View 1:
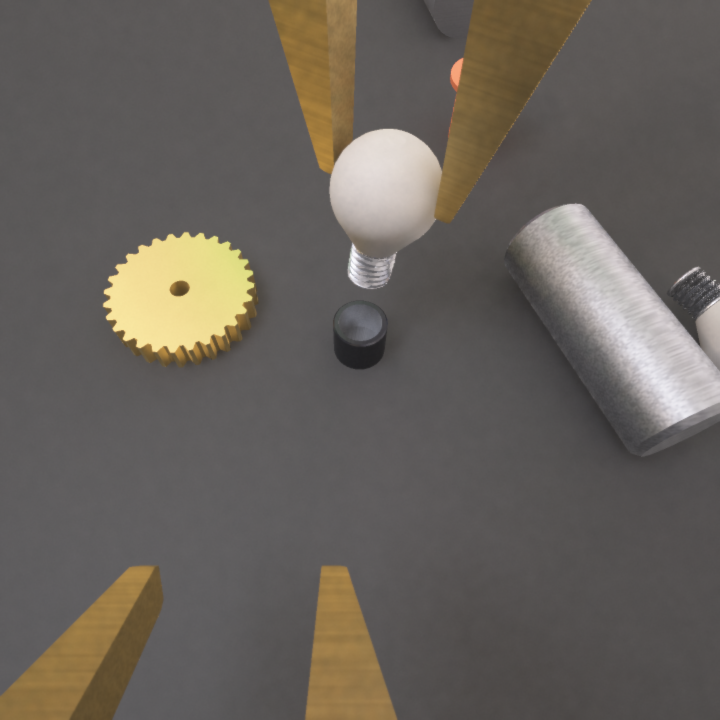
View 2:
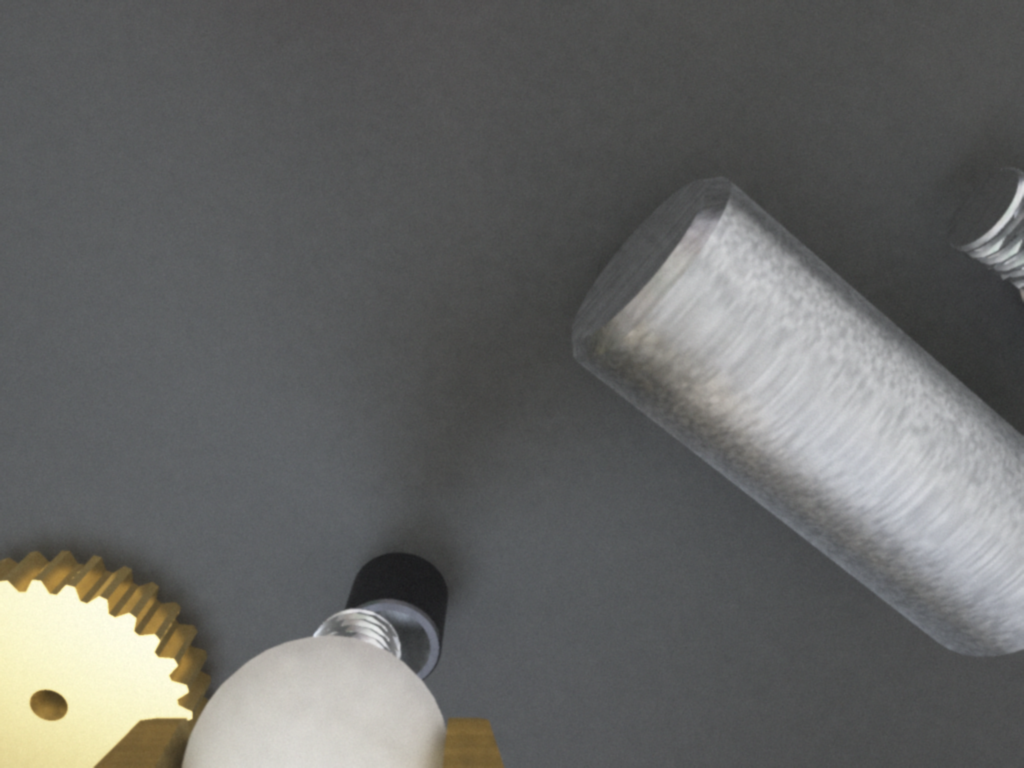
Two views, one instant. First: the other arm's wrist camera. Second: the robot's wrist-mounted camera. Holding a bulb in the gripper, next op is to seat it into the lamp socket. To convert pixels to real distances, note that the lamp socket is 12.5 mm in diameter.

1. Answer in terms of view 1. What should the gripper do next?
Swing the bulb's tail end 6° left and 7° to the near side, pivoting on its leading end. Shift the bulb 1.6 mm left and 8.0 mm to the near side. Then push it straight in.
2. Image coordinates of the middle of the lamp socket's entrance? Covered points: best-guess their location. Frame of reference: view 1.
[360, 322]
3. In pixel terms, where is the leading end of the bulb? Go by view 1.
[368, 275]
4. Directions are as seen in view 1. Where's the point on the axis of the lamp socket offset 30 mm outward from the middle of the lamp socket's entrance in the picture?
[363, 252]
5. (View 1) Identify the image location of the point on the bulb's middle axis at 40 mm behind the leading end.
[397, 141]
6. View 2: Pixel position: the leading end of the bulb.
[357, 648]
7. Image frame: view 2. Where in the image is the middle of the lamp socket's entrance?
[388, 647]
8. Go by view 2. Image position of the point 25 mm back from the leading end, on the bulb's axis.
[324, 758]
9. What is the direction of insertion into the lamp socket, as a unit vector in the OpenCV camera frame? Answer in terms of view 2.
[0.00, -0.31, 0.95]
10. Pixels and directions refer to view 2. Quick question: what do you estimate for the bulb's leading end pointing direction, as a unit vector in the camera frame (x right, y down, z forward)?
[-0.04, -0.15, 0.99]
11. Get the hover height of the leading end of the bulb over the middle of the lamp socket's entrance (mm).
11.5 mm
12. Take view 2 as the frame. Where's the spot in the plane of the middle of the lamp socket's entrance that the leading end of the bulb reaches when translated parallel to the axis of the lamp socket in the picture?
[370, 600]
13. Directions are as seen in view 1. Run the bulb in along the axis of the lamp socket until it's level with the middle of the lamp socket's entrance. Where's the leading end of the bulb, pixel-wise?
[367, 299]
